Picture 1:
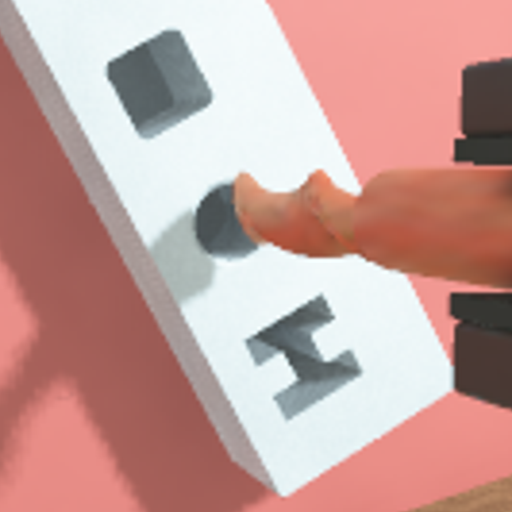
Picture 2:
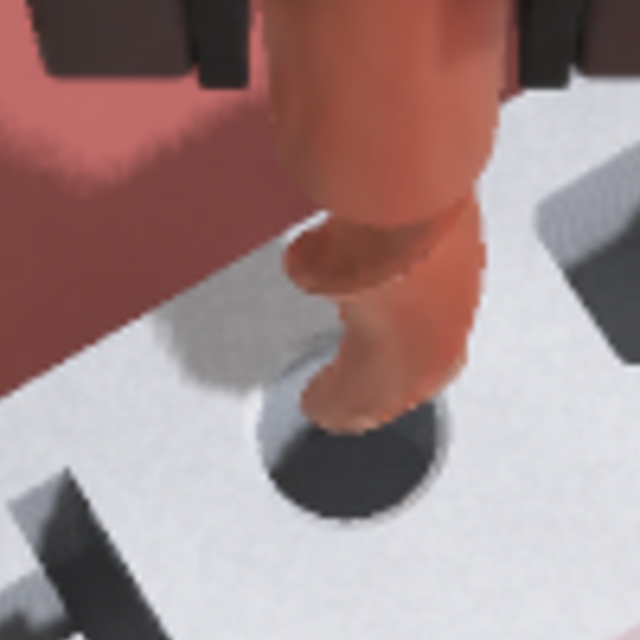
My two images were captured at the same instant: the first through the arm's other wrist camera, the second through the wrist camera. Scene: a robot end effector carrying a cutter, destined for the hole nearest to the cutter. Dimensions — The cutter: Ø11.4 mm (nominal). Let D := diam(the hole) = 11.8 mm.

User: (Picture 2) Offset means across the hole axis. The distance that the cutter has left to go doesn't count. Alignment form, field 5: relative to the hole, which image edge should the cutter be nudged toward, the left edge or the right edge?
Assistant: Left edge
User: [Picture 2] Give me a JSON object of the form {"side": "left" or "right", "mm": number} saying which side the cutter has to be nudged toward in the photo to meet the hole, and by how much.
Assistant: {"side": "left", "mm": 2.8}
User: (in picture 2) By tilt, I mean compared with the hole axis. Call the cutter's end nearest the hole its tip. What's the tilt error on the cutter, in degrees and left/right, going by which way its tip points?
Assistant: 2.0° left
